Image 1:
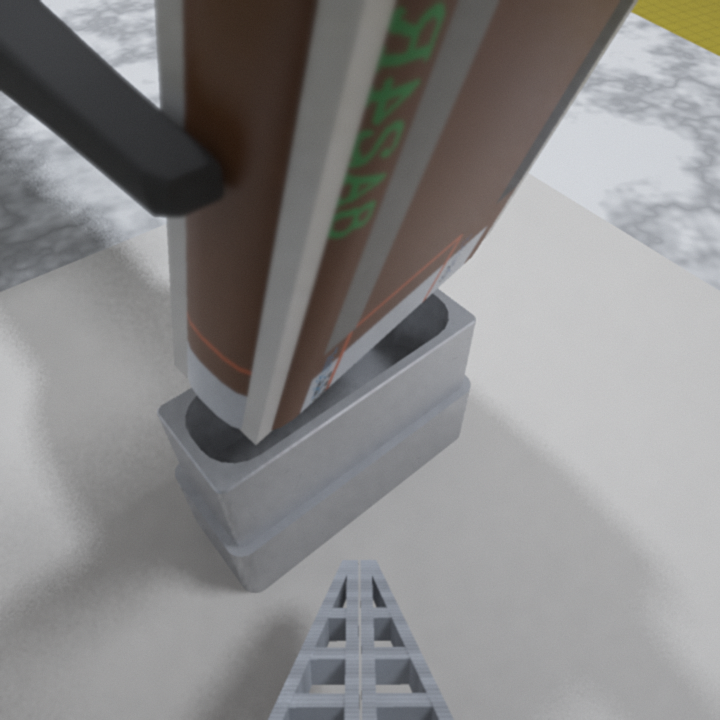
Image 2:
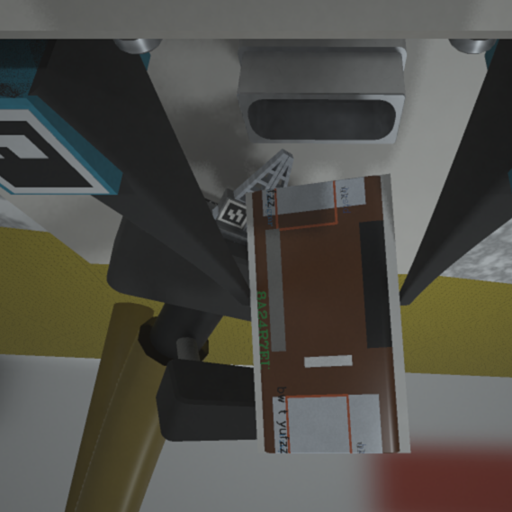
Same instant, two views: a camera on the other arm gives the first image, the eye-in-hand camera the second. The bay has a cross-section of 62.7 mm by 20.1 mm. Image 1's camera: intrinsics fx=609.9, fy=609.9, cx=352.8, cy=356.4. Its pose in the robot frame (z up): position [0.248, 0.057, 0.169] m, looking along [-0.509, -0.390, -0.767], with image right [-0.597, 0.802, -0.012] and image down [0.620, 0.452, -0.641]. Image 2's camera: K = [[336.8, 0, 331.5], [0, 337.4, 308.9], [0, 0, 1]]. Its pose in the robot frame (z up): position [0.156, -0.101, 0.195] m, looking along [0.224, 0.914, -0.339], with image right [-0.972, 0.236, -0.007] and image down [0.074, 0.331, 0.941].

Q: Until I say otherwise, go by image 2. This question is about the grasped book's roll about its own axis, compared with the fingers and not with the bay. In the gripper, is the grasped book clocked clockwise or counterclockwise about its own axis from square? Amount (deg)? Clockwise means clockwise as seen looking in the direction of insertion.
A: counterclockwise, 10 degrees
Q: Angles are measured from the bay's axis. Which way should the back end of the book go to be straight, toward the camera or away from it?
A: Toward the camera, by 16°.
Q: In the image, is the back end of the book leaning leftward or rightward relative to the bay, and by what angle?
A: Rightward, 5°
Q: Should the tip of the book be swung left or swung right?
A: It should be swung right.
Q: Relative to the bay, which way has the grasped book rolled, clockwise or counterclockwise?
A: counterclockwise
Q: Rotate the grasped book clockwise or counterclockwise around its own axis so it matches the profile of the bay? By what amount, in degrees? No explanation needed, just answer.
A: clockwise, 10 degrees
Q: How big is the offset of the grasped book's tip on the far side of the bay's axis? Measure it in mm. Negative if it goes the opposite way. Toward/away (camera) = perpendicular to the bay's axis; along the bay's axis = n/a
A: +10.6
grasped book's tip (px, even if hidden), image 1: [350, 293]
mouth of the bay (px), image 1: [325, 360]
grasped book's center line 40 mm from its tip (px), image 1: [430, 86]
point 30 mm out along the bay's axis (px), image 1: [317, 250]
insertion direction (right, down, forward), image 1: [0.01, 0.64, 0.77]
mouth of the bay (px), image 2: [321, 120]
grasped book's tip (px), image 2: [318, 191]
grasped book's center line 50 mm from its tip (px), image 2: [325, 307]
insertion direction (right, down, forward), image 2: [0.01, -0.94, 0.34]
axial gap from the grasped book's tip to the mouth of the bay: 28.3 mm
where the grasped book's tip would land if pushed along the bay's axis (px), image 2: [319, 140]
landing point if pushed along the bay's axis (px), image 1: [352, 395]
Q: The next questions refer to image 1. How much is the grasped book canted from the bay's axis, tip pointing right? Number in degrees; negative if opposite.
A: -13
